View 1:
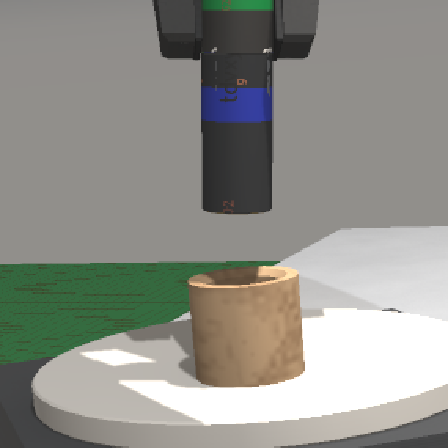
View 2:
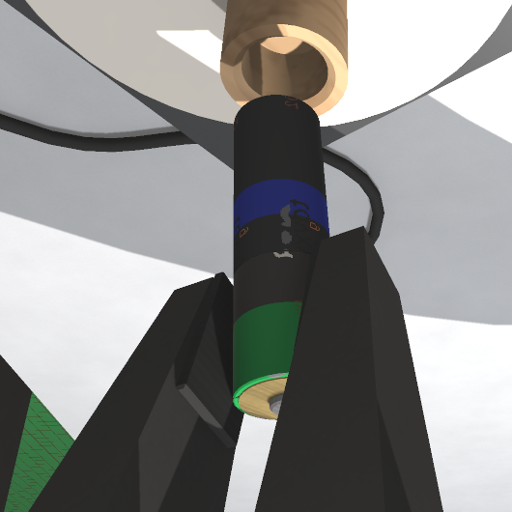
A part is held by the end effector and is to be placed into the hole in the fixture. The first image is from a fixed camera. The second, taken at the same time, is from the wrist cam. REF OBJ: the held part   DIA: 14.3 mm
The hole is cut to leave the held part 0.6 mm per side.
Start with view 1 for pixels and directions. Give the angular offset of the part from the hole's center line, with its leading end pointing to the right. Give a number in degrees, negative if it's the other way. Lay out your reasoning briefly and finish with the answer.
Leading end at (237, 210)
30 mm back along its center line: (236, 59)
If it were straight, that would be at (224, 60)
The difference has a component of 12.3 px to the right
At about 5.03 px/mm, that's 12.3 / 5.03 = 2.4 mm
Its tail end leans asin(2.4 / 30) = 5° that way, so its leading end points to the left
Answer: -5

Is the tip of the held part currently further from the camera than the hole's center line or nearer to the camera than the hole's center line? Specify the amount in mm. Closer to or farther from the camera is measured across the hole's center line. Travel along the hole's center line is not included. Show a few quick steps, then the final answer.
View 1: leading end at (237, 210), hole at (242, 276)
View 2: leading end at (277, 125), hole at (284, 76)
Let g be the gap along the axis, d the offset away from view 1's camera, and s the offset to the right in view 1
s ≈ 0.0 mm
In view 1 it looks 13.5 mm out along the axis: 0.98 g + 0.18 d = 13.5
In view 2 it looks 8.0 mm out along the axis: 0.68 g - 0.65 d - 0.33 s = 8.0
Solving: g = 13.5 mm, d = 1.8 mm
Answer: 1.8 mm further
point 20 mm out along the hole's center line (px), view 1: (234, 179)
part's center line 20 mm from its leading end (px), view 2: (281, 219)
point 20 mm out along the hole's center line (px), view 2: (280, 161)
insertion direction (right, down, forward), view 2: [-0.05, -0.85, 0.52]
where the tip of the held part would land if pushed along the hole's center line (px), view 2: (280, 69)
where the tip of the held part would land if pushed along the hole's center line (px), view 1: (242, 275)
